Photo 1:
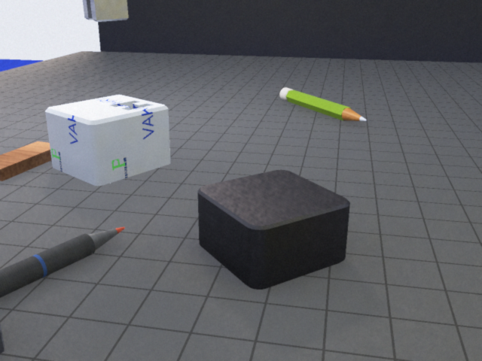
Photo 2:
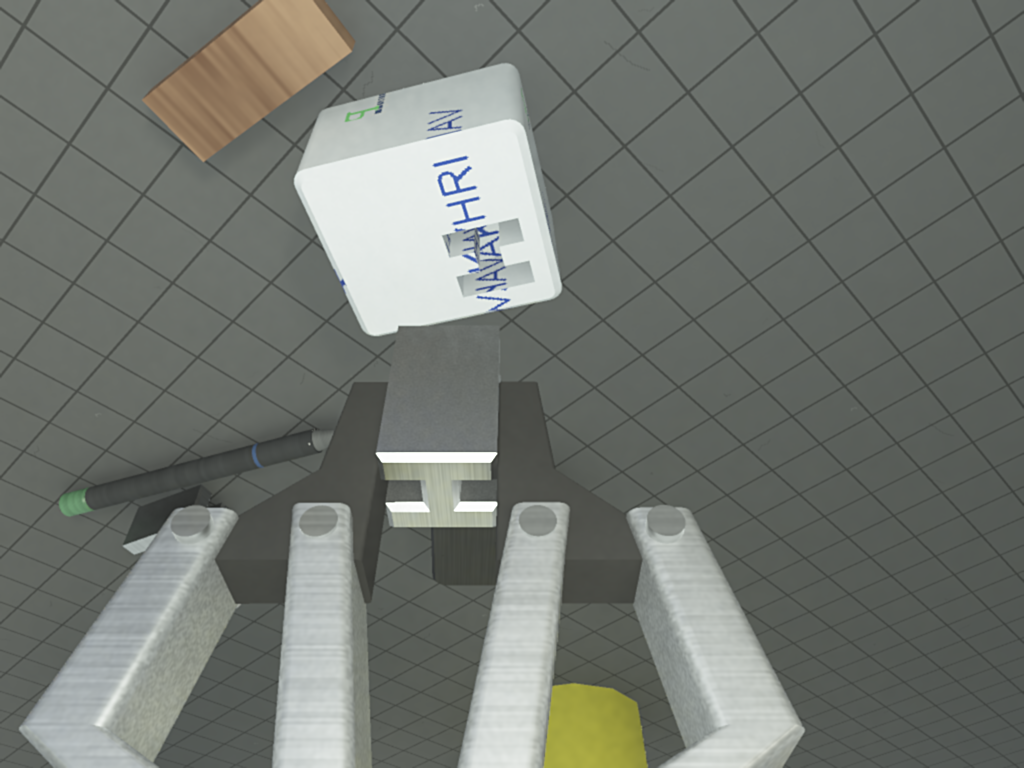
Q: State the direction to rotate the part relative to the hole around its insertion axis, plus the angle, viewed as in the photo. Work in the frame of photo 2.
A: counterclockwise, 13°
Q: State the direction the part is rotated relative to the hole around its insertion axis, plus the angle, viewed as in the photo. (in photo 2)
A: clockwise, 13°
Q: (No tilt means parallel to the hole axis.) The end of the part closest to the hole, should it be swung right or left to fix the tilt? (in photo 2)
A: It should be swung left.
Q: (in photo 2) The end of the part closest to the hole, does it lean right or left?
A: It leans right.
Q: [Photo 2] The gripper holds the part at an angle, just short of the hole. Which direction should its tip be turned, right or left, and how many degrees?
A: Left, 2 degrees
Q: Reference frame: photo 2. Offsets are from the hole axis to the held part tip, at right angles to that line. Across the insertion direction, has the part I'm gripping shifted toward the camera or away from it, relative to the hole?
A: It has shifted toward the camera.
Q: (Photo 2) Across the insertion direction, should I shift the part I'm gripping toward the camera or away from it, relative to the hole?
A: I should shift it away from the camera.
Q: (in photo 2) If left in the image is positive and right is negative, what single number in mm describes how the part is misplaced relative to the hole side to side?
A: +7 mm
